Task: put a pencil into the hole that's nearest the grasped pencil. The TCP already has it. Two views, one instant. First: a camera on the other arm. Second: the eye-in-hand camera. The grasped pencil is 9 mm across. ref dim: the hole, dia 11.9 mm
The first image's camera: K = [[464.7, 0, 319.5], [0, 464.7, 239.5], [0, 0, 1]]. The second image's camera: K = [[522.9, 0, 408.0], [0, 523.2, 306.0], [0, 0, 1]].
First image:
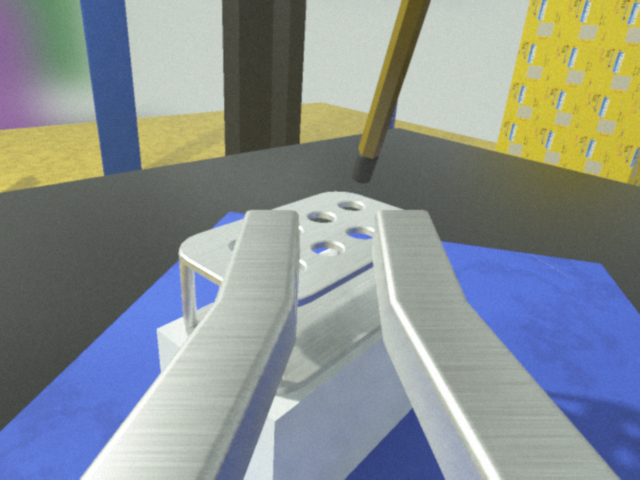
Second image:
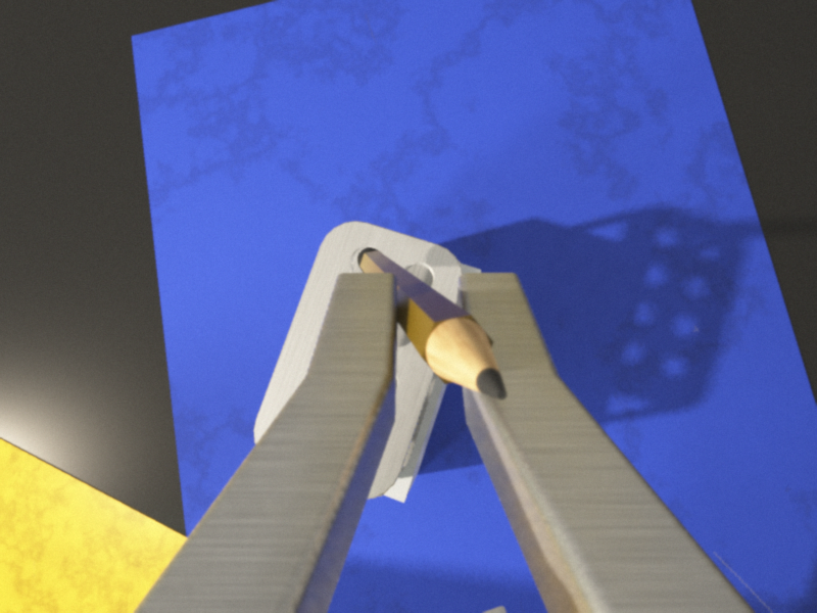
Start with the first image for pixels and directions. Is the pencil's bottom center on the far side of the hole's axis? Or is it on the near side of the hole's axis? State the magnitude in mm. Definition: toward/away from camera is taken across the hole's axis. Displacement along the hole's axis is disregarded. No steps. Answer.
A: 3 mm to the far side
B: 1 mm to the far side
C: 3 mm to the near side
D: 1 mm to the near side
C
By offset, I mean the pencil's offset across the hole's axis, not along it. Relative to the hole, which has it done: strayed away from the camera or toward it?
toward
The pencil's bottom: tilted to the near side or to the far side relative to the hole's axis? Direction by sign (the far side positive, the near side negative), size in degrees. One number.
22
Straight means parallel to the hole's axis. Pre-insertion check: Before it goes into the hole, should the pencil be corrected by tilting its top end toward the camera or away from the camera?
Its top end should be tilted 22° away from the camera.
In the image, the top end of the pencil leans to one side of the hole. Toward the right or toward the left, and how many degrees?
Toward the right, 9°
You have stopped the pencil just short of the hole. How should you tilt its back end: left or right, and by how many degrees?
Left, 9°
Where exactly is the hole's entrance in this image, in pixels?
(351, 205)
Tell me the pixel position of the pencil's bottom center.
(360, 178)
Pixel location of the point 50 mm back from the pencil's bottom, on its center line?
(393, 71)
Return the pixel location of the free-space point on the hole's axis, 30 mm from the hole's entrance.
(357, 139)
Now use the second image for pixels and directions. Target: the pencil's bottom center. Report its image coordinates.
(369, 259)
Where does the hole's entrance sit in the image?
(366, 262)
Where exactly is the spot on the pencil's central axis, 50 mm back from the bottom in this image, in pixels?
(385, 275)
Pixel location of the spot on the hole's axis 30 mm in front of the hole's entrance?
(350, 241)
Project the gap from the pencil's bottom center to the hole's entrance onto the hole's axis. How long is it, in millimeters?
14 mm
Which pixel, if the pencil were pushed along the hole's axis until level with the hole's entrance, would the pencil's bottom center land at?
(376, 268)
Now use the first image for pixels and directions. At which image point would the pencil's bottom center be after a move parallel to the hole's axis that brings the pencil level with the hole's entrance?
(357, 208)
